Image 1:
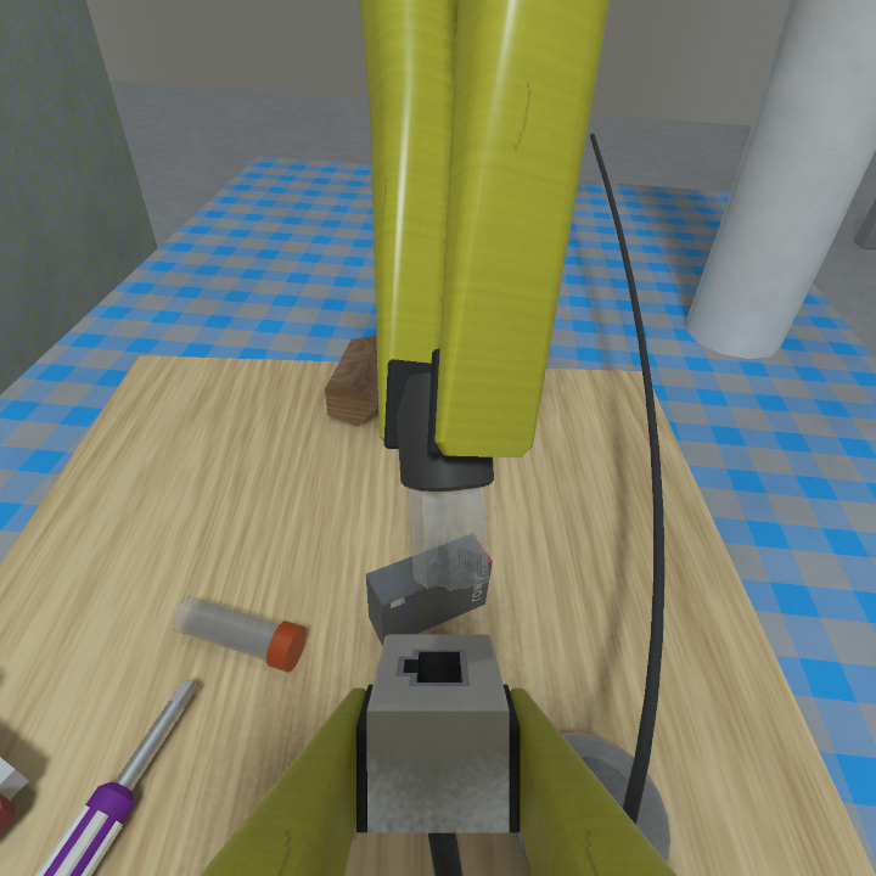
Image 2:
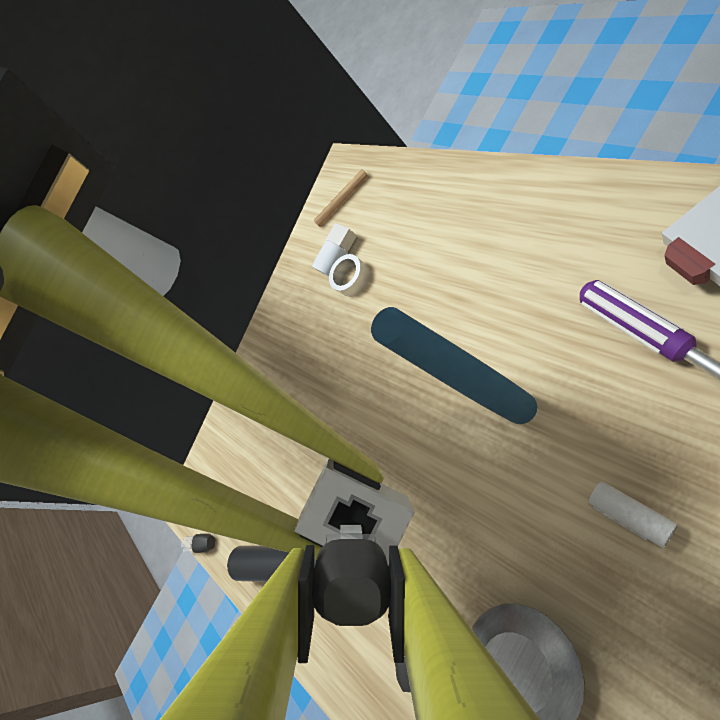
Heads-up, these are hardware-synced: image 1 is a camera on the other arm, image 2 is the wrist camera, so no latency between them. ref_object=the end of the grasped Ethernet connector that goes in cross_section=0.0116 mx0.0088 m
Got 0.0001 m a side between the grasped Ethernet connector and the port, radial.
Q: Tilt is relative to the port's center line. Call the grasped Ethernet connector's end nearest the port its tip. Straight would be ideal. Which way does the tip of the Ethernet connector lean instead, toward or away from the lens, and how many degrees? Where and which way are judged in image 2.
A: Away from the lens, 4°
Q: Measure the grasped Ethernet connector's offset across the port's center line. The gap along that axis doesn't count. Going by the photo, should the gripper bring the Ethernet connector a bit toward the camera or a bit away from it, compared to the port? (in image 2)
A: A bit toward the camera, 2.0 mm.
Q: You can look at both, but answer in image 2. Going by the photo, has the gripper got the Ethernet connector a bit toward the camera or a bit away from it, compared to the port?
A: A bit away from the camera, 2.0 mm.
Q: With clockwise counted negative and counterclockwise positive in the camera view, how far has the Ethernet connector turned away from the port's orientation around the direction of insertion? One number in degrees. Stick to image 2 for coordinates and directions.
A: +26°
